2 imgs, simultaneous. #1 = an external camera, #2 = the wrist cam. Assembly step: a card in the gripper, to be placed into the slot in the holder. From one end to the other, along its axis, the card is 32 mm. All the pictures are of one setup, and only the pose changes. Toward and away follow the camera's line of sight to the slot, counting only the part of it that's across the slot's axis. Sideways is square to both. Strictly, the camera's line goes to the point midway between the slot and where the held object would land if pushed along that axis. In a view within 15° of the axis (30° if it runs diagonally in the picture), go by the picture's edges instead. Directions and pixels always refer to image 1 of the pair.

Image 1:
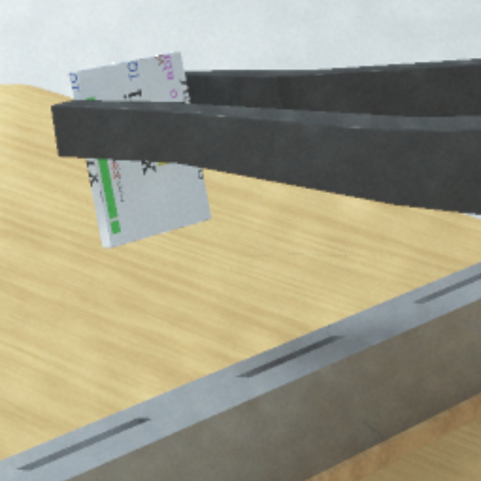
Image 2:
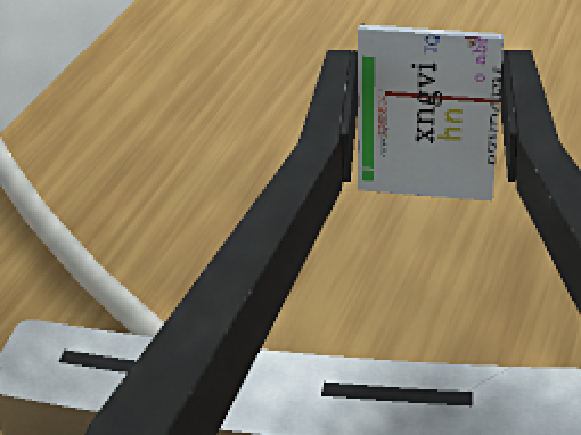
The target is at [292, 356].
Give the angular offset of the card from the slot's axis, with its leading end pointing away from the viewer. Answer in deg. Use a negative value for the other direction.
-2.6
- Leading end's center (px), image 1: [158, 233]

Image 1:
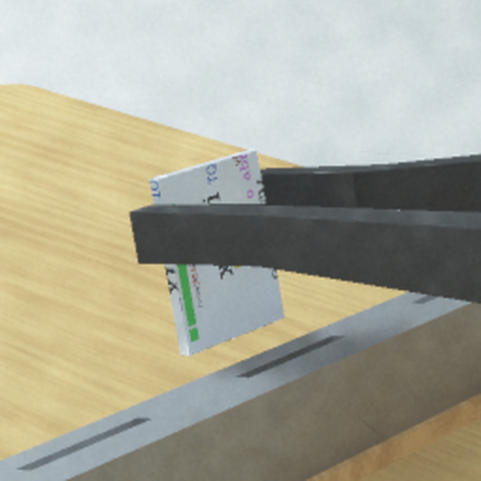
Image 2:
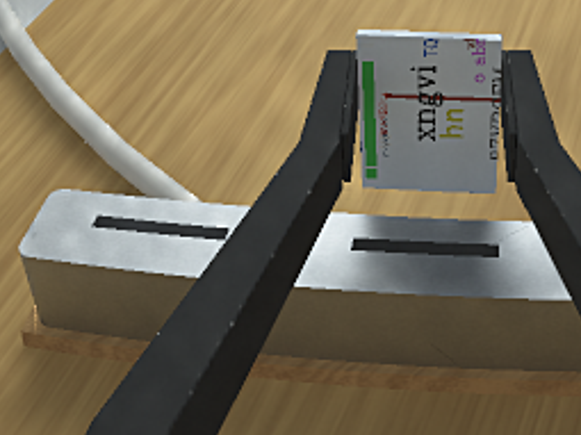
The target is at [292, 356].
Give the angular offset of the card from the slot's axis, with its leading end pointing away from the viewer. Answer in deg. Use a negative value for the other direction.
0.0
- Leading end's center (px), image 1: [234, 336]

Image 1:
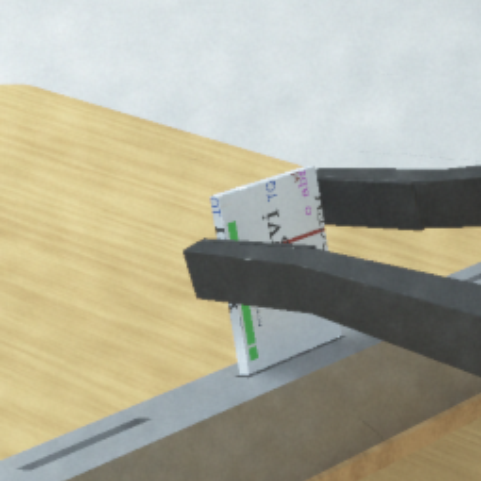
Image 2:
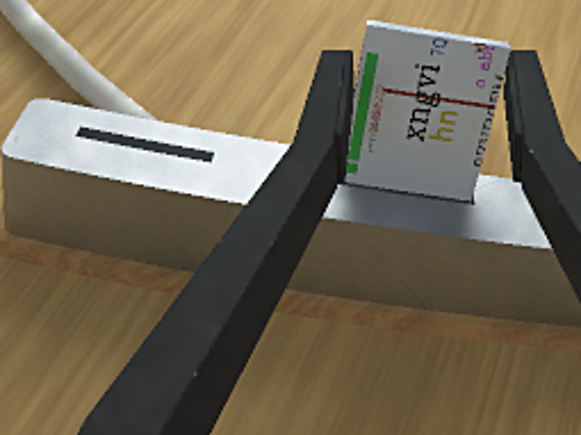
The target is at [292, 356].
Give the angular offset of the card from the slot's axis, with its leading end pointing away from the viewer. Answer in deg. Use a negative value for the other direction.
0.0
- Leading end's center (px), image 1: [292, 355]

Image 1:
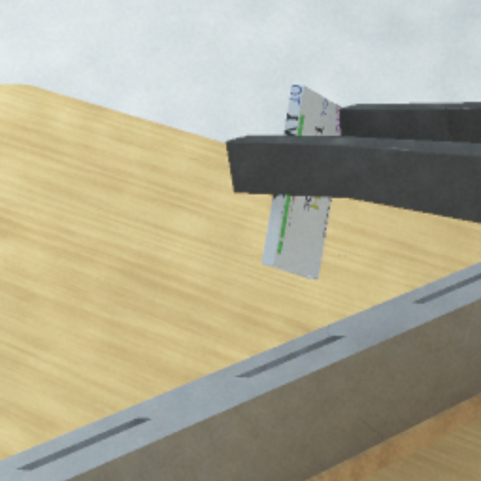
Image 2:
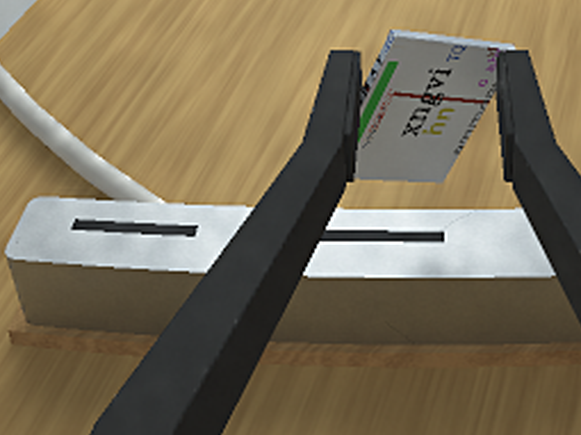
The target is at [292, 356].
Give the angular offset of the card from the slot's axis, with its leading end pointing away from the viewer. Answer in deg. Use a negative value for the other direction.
-15.3
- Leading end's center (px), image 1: [290, 272]

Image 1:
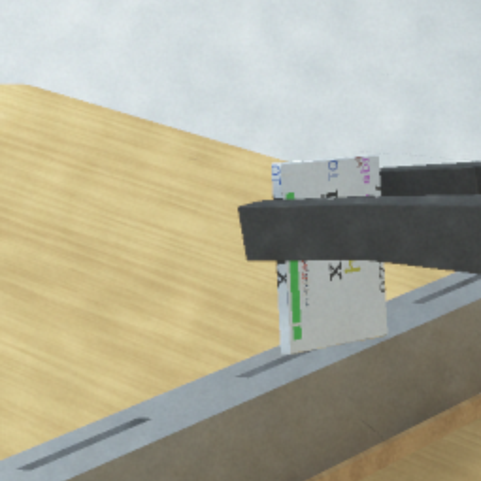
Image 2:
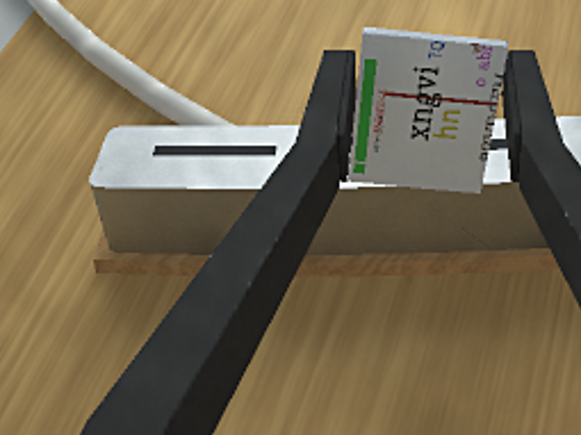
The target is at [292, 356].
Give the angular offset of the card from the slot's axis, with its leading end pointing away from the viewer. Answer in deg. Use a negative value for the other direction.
-6.4
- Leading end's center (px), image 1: [335, 344]

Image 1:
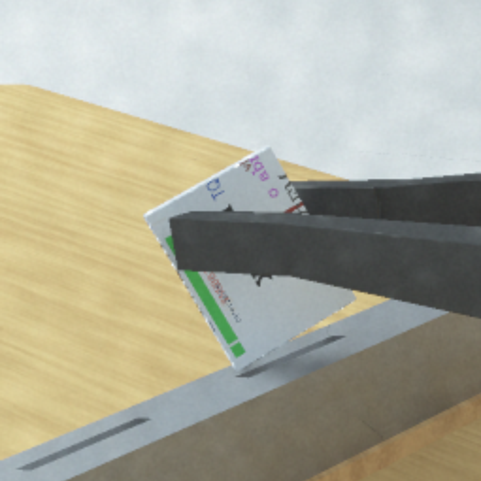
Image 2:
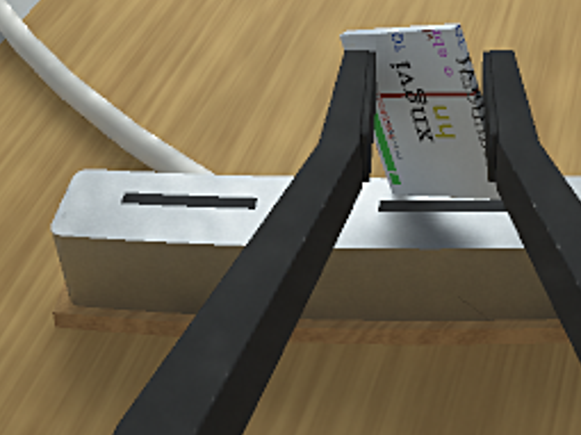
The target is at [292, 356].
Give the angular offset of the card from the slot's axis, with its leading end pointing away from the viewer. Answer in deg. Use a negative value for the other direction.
4.2
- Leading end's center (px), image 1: [296, 334]
